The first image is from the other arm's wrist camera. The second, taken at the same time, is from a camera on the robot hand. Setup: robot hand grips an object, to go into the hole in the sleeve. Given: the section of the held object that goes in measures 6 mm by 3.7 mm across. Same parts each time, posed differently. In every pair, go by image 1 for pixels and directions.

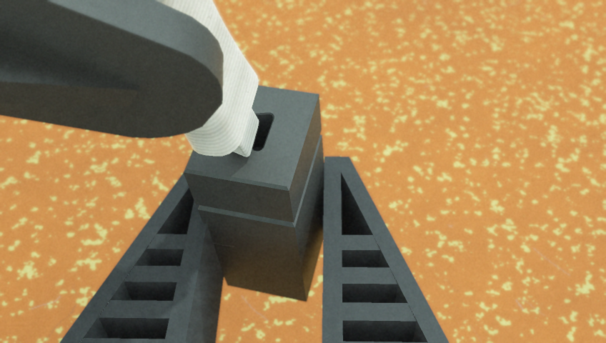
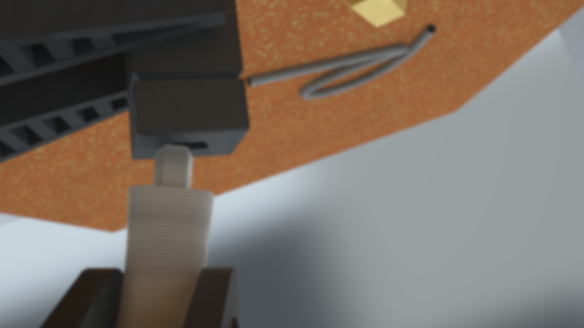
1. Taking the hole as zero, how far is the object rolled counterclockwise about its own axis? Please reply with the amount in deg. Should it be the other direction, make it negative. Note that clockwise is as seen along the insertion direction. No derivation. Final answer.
0
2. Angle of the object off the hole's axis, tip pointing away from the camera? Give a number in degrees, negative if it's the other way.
5
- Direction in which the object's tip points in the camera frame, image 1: [0.23, 0.44, 0.87]
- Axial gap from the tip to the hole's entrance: 1 mm

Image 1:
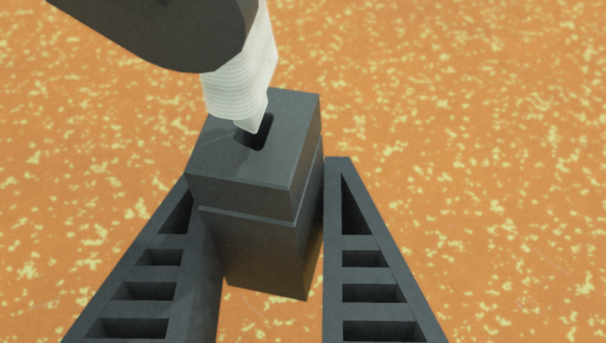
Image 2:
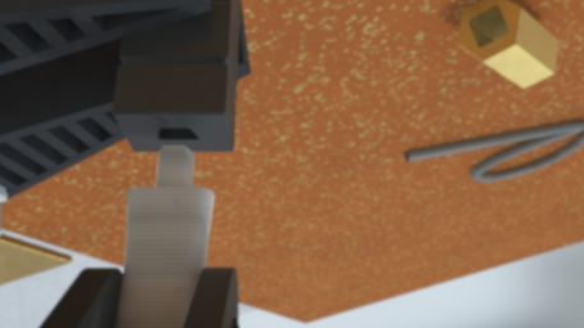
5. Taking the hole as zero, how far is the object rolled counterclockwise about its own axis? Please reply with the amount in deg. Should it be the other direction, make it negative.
0
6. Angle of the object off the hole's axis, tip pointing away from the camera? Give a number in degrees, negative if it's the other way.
0
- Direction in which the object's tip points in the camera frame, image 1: [0.07, 0.57, 0.82]
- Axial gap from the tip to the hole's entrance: 3 mm
